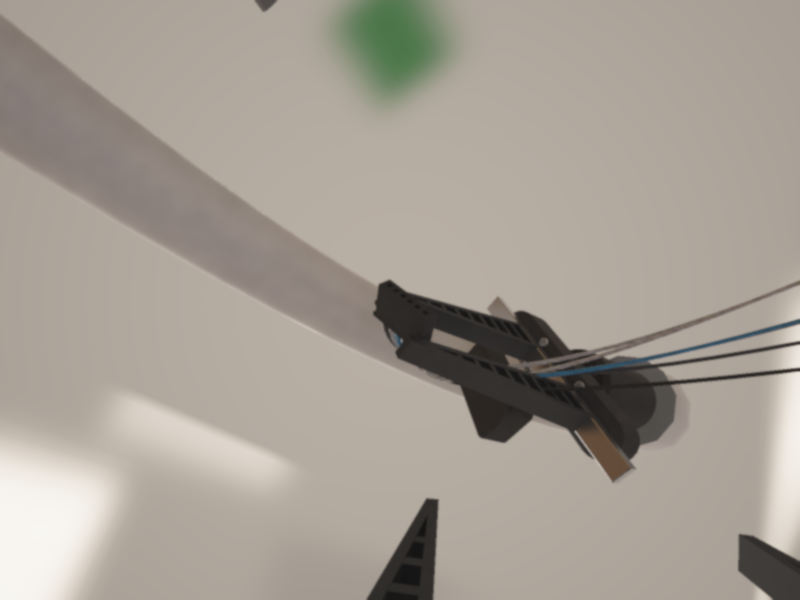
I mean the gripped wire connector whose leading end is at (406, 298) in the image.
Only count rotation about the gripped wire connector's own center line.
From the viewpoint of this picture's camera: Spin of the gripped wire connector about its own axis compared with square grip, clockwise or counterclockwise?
counterclockwise

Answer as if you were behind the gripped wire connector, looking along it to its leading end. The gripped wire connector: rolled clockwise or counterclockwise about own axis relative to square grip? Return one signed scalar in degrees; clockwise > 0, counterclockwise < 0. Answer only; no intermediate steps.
25

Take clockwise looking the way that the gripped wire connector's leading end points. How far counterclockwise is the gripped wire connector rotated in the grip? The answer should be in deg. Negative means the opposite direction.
-25

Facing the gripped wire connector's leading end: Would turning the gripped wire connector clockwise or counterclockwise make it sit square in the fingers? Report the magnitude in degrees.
clockwise, 25 degrees
